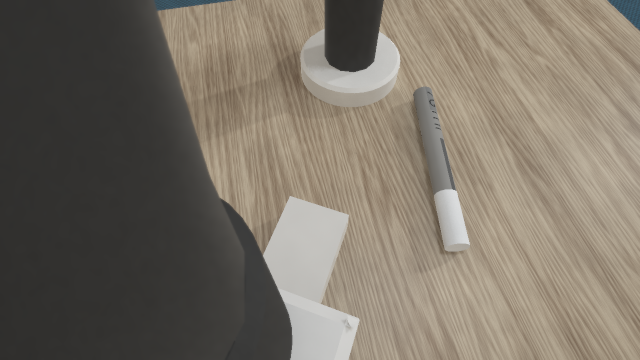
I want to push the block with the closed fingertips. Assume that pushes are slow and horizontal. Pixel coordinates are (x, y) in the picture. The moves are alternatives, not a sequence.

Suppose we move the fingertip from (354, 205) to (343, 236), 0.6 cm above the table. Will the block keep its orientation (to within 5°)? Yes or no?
No

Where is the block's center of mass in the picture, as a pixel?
(302, 255)

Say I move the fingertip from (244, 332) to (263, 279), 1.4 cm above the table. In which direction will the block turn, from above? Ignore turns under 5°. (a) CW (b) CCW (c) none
a

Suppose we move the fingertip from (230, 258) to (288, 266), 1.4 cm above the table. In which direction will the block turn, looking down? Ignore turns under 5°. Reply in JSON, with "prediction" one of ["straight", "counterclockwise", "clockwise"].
{"prediction": "counterclockwise"}

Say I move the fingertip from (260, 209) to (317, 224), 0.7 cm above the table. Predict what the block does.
It slides, and turns clockwise by about 45° (seen from above).

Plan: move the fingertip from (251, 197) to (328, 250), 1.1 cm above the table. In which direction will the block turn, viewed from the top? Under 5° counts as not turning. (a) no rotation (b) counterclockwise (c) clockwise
c

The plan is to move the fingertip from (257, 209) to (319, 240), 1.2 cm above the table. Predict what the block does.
It slides, and turns clockwise by about 45° (seen from above).

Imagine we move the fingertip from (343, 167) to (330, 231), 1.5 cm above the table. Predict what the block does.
It slides, and turns clockwise by about 10° (seen from above).
